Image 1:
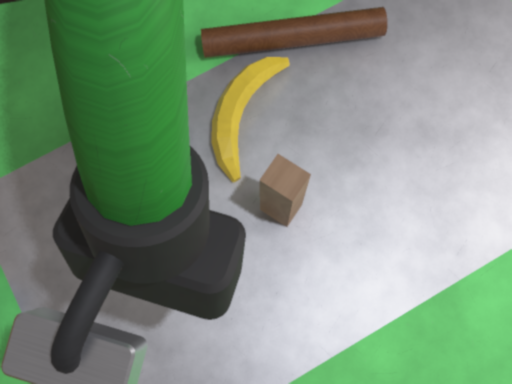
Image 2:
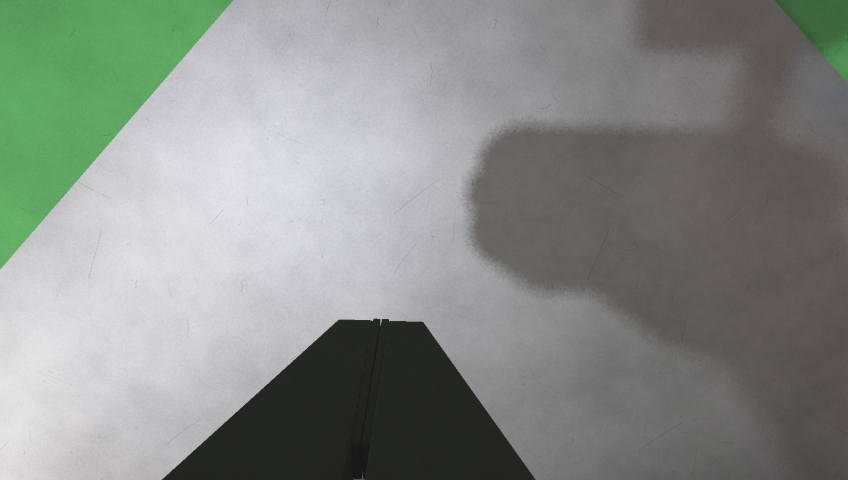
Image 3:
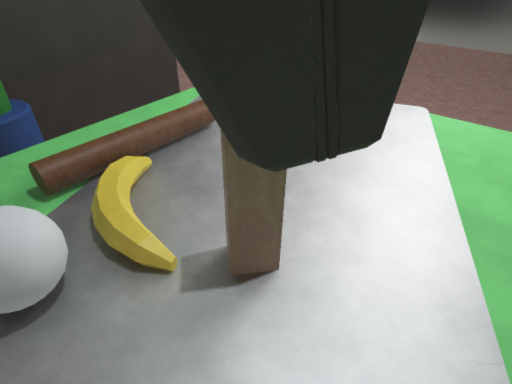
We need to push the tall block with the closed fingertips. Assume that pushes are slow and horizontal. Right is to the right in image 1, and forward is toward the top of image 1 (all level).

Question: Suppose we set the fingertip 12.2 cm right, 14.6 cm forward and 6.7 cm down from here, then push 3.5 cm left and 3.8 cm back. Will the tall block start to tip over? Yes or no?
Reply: Yes
